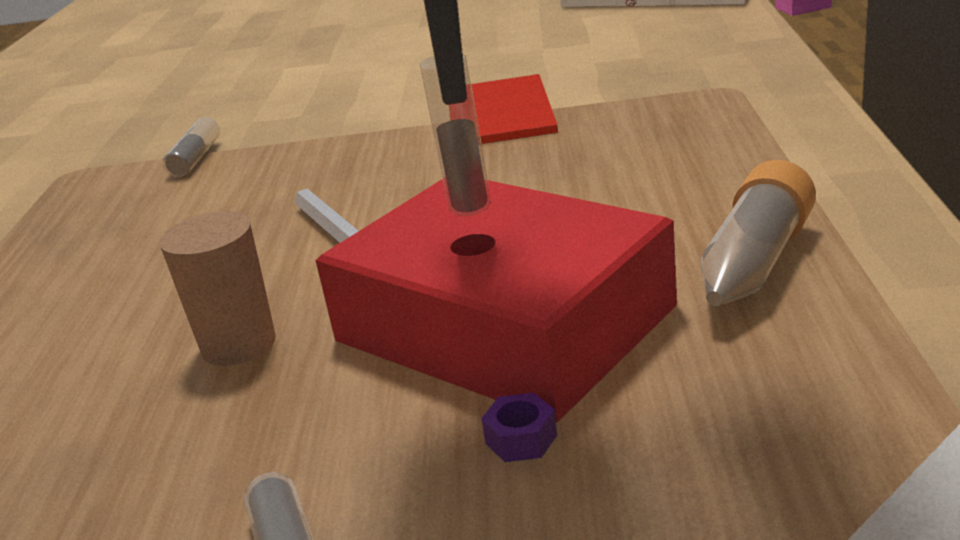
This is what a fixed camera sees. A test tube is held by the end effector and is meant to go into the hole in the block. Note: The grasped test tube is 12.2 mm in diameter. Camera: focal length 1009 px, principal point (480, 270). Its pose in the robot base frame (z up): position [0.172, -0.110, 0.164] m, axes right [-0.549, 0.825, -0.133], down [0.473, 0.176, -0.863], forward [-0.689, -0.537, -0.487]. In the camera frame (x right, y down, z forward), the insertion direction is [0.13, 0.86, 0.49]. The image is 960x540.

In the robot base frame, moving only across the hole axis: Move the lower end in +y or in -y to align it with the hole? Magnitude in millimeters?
1 mm -y
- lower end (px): (470, 207)

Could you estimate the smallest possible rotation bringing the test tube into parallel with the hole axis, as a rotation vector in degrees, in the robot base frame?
[-1, -1, 0]

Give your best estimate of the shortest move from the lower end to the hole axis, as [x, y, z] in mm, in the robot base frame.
[0.5, -0.8, 0.0]
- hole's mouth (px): (472, 244)

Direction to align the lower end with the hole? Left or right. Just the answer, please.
left

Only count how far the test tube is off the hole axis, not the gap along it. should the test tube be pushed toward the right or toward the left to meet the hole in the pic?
toward the left
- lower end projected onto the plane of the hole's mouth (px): (476, 244)
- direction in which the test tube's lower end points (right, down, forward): [0.16, 0.85, 0.49]

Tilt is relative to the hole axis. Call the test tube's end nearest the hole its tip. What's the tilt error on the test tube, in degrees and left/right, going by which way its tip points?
2° right

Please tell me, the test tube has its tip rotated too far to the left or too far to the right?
Too far to the right.

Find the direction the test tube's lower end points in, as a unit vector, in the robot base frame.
[-0.02, 0.02, -1.00]
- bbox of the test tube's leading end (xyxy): [451, 198, 489, 216]
